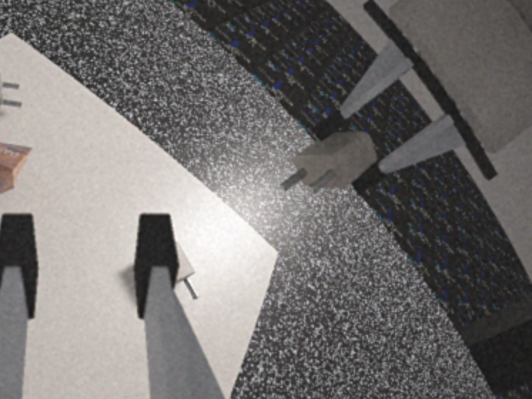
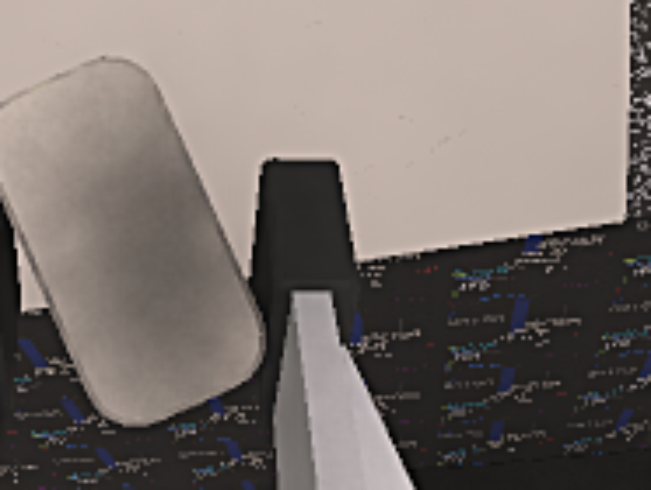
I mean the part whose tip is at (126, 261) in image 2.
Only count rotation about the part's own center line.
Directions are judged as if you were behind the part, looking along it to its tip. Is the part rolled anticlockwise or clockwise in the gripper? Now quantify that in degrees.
anticlockwise, 24°

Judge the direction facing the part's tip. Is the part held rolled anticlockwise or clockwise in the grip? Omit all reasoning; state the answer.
clockwise

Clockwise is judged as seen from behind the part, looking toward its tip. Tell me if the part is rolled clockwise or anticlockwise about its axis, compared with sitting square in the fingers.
anticlockwise

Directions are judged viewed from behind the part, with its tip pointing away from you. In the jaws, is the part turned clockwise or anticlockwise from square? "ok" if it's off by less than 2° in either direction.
anticlockwise

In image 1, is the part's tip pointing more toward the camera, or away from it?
toward
